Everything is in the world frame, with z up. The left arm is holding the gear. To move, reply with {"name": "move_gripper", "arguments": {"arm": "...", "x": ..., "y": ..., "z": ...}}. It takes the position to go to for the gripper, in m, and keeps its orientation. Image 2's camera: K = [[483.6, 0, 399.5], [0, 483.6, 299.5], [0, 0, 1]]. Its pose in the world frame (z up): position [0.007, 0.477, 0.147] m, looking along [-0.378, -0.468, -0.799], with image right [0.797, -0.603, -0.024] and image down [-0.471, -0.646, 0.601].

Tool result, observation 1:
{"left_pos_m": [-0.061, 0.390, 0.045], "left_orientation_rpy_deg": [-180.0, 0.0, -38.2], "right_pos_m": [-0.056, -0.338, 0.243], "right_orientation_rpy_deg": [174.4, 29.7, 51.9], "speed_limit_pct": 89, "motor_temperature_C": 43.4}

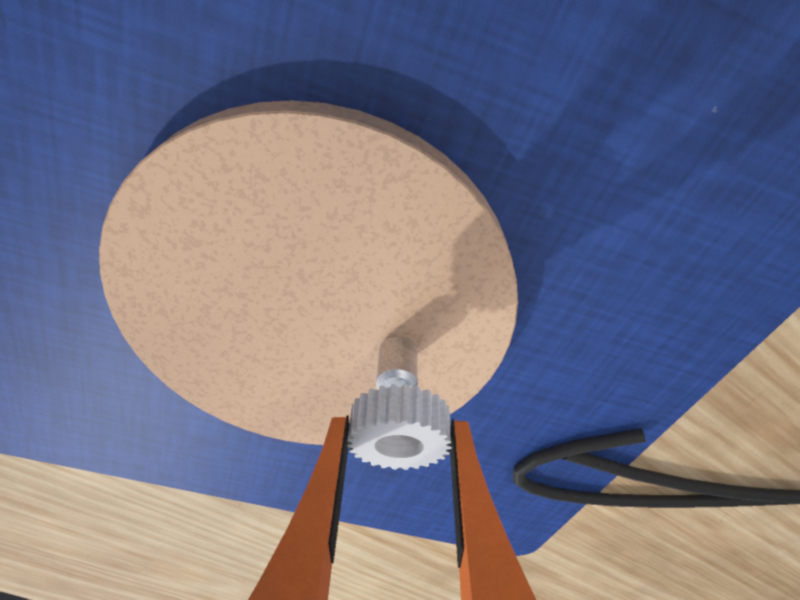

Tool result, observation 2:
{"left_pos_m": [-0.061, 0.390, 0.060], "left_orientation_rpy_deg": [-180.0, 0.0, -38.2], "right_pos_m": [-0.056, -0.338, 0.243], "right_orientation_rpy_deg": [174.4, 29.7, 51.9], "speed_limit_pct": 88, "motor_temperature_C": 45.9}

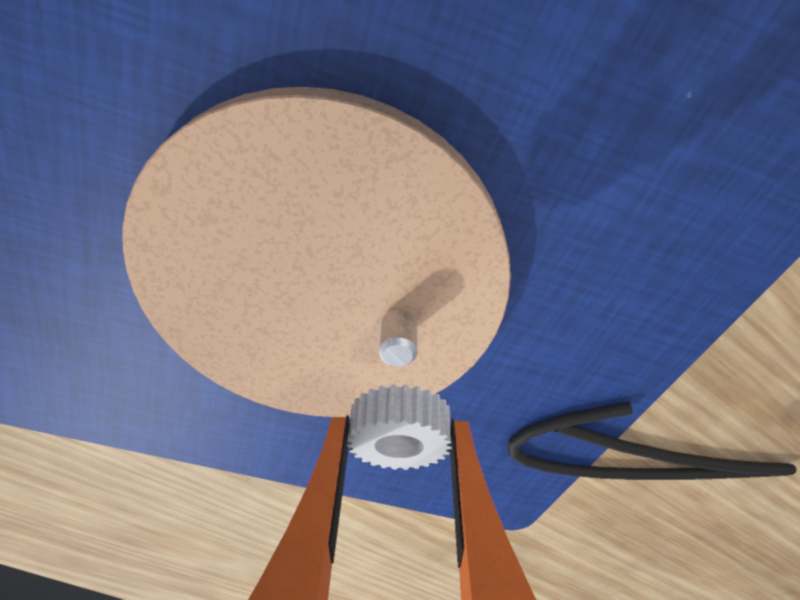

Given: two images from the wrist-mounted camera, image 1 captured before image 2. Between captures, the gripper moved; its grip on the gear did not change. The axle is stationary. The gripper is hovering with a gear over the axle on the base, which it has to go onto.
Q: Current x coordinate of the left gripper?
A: -0.061 m

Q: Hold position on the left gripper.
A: {"name": "move_gripper", "arguments": {"arm": "left", "x": -0.061, "y": 0.390, "z": 0.060}}

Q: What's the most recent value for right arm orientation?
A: [174.4, 29.7, 51.9]

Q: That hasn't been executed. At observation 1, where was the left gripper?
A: [-0.061, 0.390, 0.045]

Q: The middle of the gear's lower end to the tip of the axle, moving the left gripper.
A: {"name": "move_gripper", "arguments": {"arm": "left", "x": -0.064, "y": 0.388, "z": 0.033}}
